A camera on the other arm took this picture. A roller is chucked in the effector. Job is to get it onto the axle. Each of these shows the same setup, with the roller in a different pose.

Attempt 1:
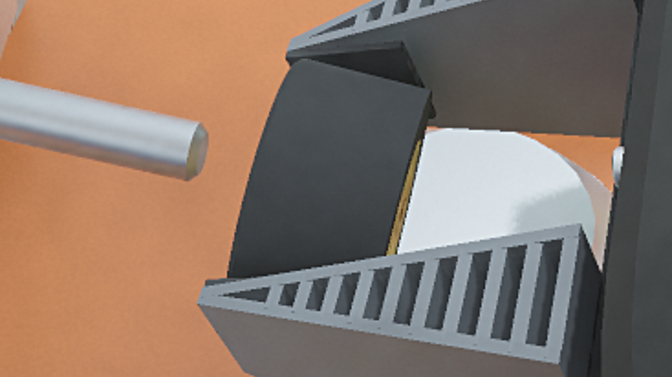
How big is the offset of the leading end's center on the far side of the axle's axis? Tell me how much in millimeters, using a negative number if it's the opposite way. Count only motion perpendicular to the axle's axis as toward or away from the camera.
3.4

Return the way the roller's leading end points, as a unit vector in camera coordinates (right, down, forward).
[-0.96, -0.24, 0.12]

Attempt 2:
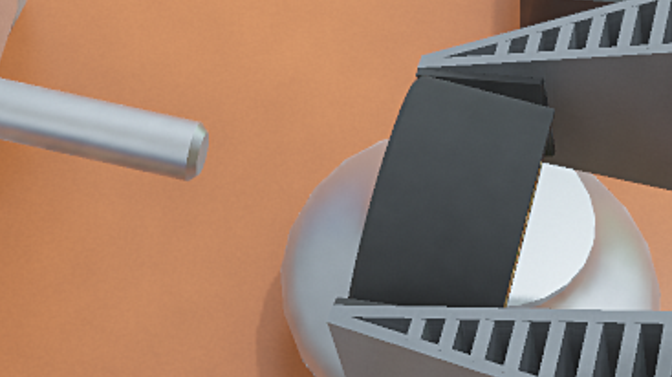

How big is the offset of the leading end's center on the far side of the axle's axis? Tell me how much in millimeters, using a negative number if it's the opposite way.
2.1

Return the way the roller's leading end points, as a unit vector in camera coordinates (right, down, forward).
[-0.96, -0.24, 0.17]

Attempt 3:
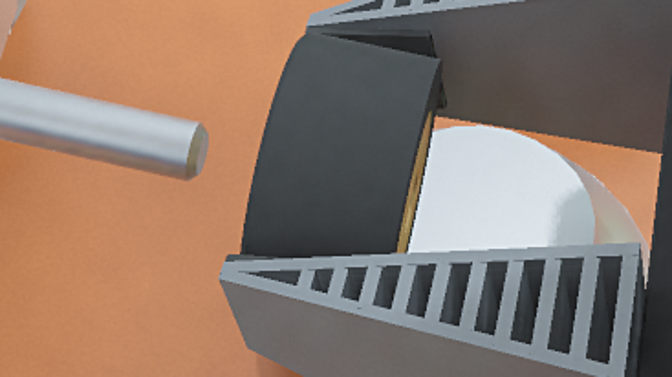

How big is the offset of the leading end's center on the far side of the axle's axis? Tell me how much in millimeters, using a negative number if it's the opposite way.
0.0

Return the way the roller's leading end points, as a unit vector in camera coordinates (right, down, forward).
[-0.97, -0.20, 0.13]

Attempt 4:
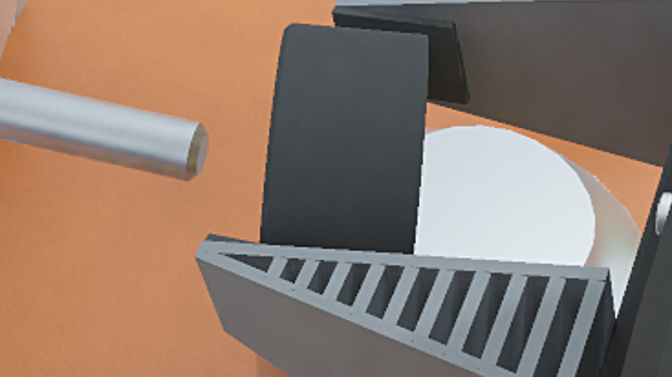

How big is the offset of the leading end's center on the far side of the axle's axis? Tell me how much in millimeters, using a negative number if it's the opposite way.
-4.1

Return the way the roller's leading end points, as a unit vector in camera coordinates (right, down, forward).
[-1.00, -0.09, 0.02]

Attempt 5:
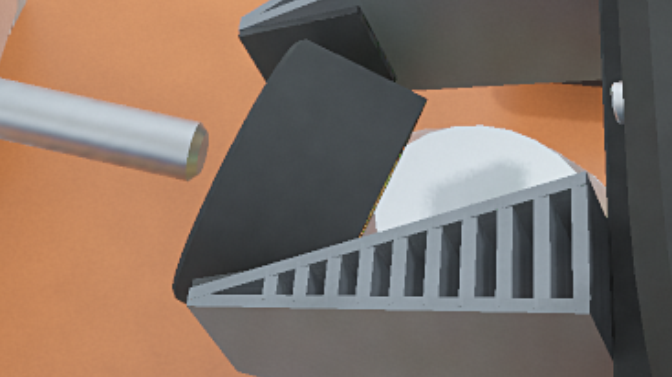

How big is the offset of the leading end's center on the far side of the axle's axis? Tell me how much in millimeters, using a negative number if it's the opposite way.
-2.7

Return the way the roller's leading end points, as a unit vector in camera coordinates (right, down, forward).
[-0.89, -0.44, 0.10]

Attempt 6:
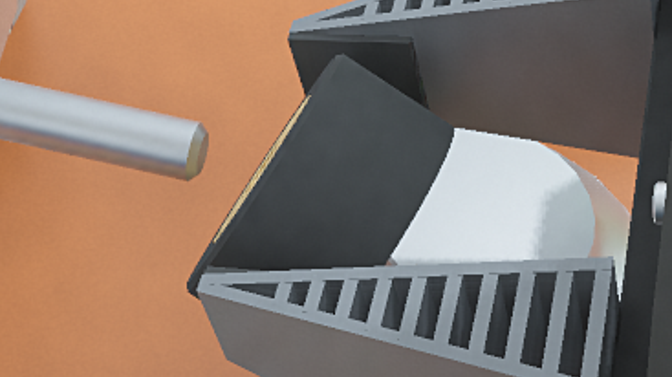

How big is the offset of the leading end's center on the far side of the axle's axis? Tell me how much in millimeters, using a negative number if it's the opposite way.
2.3

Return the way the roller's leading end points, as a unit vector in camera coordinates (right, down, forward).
[-0.84, -0.55, -0.01]

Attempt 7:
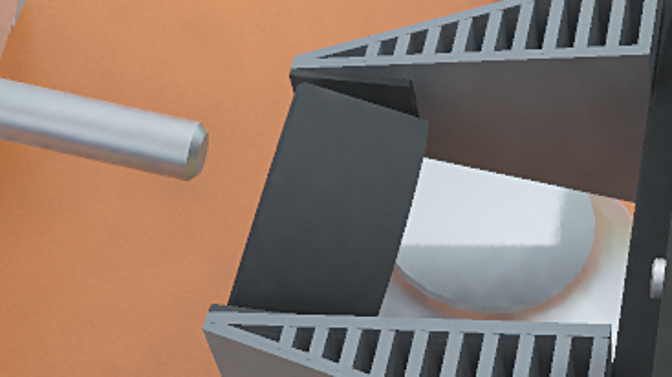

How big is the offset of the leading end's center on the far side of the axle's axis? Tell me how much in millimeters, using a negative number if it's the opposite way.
7.6

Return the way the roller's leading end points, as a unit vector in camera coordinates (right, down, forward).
[-0.95, -0.30, 0.01]

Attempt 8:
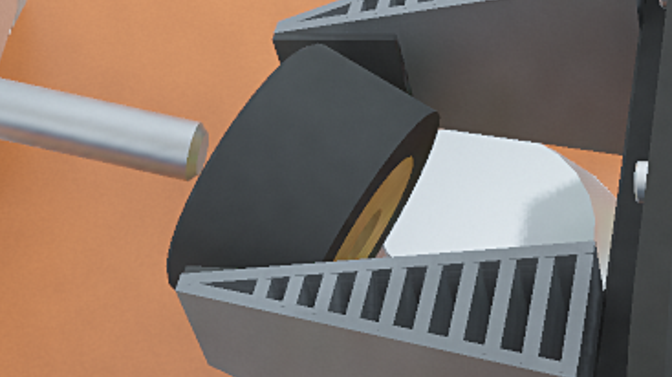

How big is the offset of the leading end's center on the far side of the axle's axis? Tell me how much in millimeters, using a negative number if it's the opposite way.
0.1

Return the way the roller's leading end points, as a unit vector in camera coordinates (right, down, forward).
[-0.84, -0.49, 0.25]
